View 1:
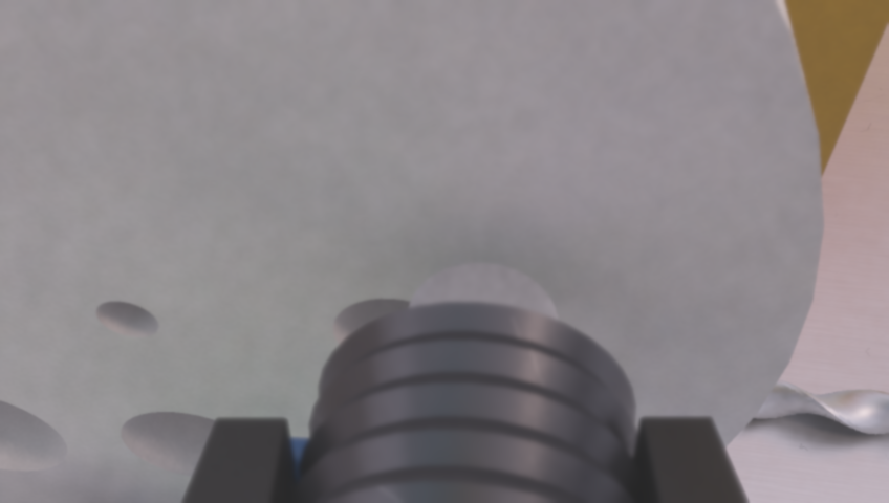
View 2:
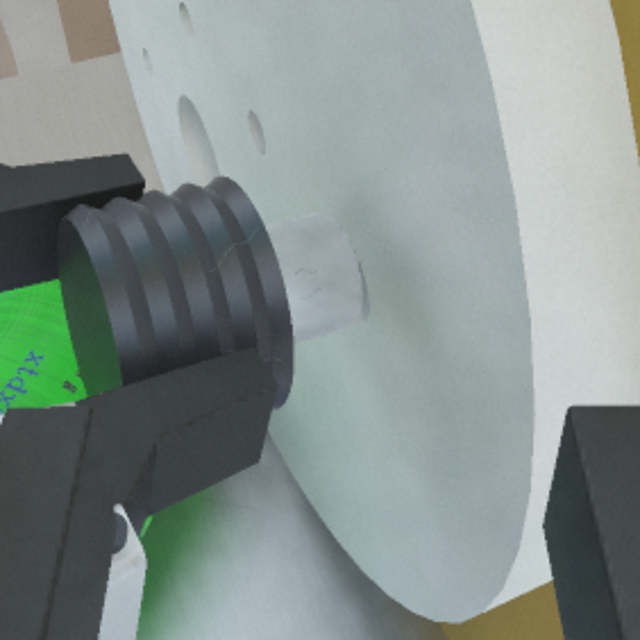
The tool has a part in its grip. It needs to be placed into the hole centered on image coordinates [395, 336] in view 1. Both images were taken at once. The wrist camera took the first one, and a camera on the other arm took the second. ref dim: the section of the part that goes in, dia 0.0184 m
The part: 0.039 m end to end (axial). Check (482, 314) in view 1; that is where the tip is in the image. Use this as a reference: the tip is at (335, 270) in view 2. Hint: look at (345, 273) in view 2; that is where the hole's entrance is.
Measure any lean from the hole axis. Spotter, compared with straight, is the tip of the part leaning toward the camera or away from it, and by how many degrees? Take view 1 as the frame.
Away from the camera, 8.0°
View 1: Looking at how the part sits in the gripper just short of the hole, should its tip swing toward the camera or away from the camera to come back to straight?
Its tip should swing 8.0° toward the camera.
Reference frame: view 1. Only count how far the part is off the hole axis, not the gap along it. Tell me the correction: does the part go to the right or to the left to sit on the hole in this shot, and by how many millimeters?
To the left, 11.3 millimeters
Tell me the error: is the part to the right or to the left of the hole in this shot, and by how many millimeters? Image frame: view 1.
To the right, 11.3 millimeters
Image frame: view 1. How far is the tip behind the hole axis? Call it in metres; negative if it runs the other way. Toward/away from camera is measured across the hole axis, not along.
-0.0198
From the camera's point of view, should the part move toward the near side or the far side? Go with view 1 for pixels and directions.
Toward the far side.
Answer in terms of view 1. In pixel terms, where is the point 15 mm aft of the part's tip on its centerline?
(475, 411)
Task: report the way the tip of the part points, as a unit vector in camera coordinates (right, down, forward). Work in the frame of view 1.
[0.08, -0.67, 0.73]
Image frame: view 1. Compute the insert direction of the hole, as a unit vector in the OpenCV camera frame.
[0.09, -0.77, 0.63]
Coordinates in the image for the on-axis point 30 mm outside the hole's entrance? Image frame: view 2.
(184, 329)
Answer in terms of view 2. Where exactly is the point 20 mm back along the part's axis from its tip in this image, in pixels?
(213, 300)
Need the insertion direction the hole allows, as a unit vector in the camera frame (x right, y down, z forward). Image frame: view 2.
[0.91, -0.30, 0.29]
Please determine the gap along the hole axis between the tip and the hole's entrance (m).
0.0086
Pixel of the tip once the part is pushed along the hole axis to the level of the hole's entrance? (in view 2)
(385, 252)
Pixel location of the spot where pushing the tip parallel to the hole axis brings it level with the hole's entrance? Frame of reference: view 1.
(486, 261)
